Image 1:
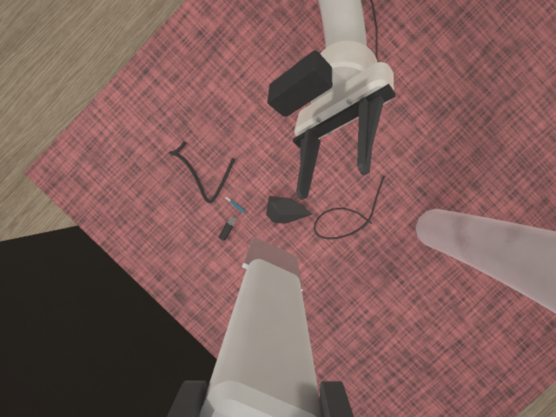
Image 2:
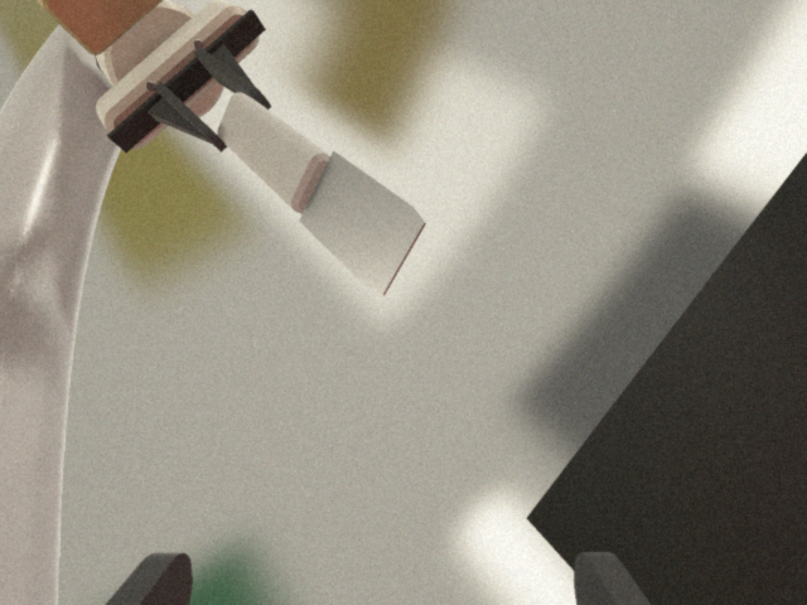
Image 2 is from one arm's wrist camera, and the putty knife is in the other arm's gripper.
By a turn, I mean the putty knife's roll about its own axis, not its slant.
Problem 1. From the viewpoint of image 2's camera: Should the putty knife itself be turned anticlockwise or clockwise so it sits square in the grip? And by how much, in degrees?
clockwise, 25 degrees

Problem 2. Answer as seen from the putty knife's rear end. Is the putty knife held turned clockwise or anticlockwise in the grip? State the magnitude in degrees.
clockwise, 25 degrees

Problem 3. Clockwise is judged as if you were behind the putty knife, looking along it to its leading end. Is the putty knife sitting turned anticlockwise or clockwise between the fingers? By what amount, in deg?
clockwise, 25 degrees

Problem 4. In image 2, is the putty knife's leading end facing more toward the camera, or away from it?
toward

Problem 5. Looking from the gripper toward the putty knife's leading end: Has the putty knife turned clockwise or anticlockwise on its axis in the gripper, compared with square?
clockwise
